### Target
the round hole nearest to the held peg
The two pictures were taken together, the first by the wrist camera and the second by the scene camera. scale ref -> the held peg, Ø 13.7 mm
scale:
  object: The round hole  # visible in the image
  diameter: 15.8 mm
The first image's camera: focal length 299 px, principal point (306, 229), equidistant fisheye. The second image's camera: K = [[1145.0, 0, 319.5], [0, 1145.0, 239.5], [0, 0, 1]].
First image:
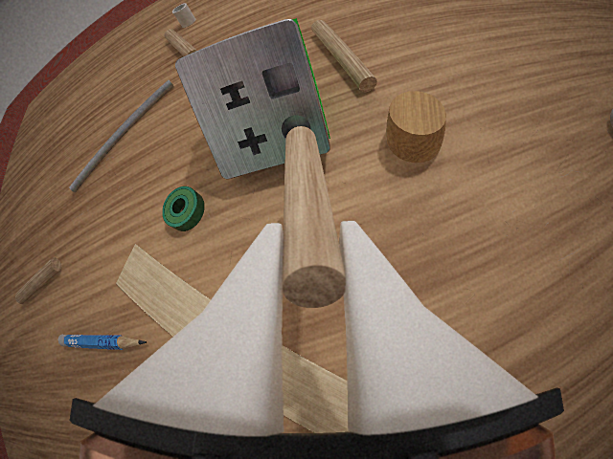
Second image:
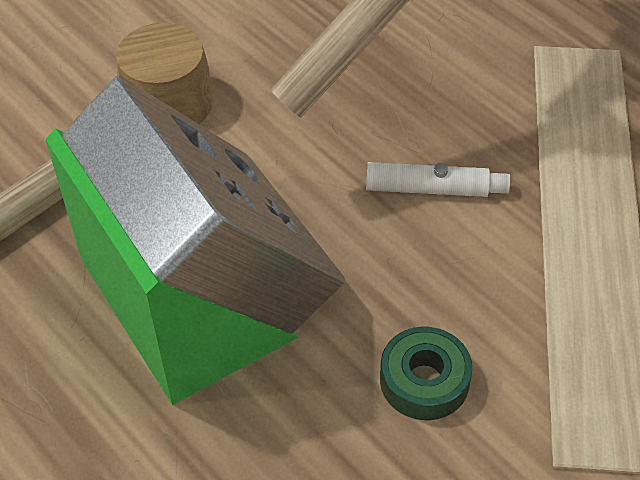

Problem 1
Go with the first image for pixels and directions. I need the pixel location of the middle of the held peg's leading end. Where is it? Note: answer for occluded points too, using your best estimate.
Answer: (300, 140)
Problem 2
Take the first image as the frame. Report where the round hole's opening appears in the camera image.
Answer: (296, 129)
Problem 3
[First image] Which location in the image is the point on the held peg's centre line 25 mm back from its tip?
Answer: (303, 162)
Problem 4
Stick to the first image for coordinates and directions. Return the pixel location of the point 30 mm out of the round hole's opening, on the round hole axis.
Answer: (293, 149)
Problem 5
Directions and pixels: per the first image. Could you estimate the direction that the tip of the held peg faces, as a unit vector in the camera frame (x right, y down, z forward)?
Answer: [-0.05, -0.60, 0.79]
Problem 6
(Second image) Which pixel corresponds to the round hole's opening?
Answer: (242, 165)
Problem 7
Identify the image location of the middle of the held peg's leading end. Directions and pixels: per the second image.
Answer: (285, 103)
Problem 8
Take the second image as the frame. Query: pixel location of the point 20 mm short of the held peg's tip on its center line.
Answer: (327, 58)
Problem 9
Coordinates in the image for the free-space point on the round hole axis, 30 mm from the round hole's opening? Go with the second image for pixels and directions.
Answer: (305, 101)
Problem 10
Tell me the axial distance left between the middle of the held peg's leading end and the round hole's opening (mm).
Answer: 24.8
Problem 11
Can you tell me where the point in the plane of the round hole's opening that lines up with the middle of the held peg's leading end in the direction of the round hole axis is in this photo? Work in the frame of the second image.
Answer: (234, 156)
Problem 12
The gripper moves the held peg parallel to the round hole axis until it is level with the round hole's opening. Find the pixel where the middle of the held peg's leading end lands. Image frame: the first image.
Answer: (301, 124)
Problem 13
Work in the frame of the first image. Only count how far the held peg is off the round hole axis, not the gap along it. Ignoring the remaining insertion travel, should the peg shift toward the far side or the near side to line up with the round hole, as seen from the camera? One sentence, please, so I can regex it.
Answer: It should shift toward the far side.
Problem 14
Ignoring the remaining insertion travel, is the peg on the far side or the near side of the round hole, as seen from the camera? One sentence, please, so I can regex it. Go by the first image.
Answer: It is on the near side.
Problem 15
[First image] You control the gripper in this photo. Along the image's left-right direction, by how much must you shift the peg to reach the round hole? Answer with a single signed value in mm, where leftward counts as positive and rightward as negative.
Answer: +2.8 mm
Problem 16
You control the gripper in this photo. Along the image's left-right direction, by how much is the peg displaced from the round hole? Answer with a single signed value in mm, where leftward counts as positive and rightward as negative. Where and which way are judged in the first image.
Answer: -2.8 mm
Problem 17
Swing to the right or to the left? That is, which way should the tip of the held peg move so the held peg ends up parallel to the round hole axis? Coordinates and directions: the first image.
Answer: Right
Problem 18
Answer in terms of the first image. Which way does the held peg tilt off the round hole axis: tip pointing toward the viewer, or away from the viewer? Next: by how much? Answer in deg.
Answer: 0.3° away
